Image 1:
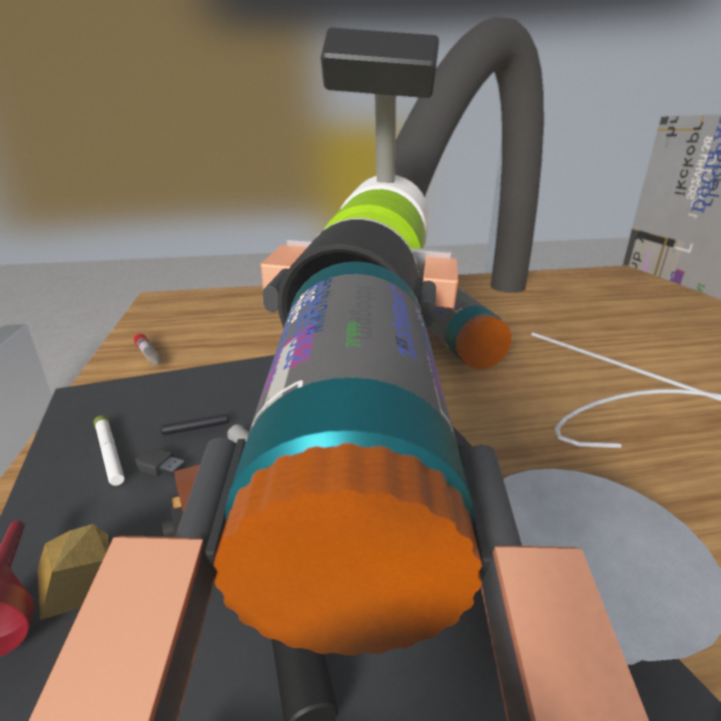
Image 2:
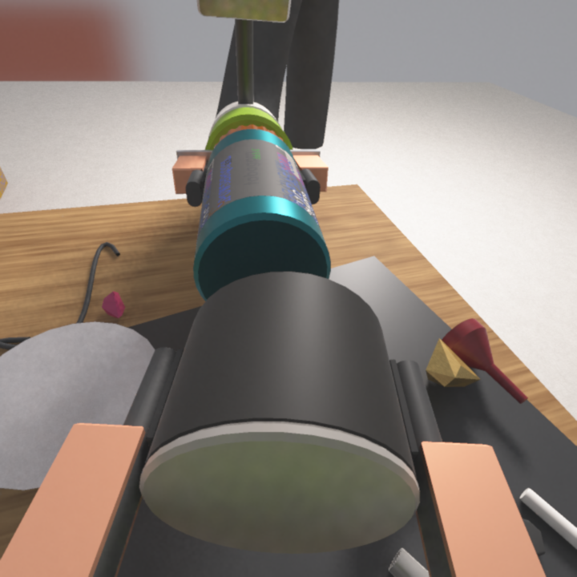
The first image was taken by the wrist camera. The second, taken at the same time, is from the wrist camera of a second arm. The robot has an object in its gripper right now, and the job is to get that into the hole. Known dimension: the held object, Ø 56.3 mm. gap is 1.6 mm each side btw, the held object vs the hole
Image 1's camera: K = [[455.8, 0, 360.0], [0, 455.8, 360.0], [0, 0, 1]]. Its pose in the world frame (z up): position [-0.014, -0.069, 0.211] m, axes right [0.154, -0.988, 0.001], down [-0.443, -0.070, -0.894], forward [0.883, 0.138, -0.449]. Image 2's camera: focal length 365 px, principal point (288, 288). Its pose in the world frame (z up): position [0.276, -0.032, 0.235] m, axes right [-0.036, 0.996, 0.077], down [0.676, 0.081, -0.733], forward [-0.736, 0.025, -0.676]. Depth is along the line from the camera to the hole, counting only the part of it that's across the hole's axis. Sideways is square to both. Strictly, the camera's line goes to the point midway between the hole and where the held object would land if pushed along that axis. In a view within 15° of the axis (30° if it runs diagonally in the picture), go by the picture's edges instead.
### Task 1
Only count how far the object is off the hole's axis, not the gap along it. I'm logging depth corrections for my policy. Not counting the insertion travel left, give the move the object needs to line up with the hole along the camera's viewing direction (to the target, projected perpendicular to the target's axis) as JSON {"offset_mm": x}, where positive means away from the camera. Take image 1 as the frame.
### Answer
{"offset_mm": 11.9}

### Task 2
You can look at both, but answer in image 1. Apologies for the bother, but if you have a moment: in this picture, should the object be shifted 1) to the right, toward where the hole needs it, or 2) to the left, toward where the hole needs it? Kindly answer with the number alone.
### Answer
2

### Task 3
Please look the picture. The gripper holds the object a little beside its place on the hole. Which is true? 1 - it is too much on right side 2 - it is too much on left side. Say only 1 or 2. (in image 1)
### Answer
1

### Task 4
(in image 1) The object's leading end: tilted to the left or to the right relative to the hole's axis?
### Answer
Left

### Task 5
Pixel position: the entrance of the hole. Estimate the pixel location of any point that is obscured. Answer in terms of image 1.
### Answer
(343, 312)

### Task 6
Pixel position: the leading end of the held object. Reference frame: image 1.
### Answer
(355, 324)

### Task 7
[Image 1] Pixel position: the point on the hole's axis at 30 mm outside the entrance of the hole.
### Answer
(330, 340)

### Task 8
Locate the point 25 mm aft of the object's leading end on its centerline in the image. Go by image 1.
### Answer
(354, 353)

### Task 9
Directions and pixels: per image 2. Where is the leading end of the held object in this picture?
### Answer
(264, 277)

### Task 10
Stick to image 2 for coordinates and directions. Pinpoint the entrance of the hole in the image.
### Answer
(286, 347)

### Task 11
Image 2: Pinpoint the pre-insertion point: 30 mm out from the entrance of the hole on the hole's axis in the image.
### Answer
(289, 294)

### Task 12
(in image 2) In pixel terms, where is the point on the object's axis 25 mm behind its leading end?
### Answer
(260, 244)

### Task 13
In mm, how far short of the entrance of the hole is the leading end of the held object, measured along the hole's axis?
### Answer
29.1 mm

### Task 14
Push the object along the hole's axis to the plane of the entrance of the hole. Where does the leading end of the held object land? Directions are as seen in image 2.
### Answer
(256, 328)

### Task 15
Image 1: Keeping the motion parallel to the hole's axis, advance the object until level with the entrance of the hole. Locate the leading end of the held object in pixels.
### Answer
(365, 298)
